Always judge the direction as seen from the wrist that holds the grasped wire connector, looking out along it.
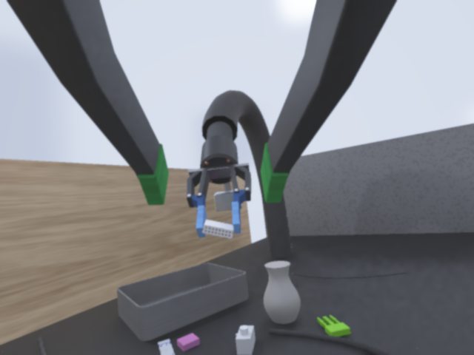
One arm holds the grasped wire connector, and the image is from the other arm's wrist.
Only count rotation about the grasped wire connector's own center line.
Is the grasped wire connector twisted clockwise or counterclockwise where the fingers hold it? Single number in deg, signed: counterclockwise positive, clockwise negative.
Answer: 18.2
